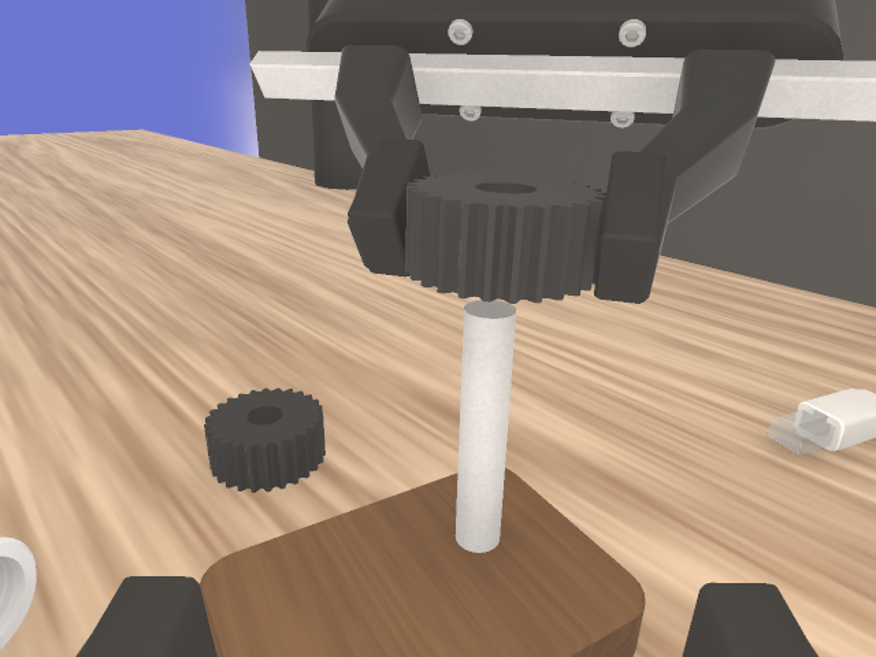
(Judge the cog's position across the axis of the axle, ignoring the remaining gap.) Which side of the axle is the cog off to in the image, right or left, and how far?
Right, 1 mm
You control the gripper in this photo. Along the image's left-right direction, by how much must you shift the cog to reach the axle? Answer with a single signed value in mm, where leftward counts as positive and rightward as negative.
+1 mm
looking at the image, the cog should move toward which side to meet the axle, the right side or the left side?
the left side
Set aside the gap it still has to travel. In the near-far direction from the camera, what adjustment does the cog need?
Move it farther from the camera.
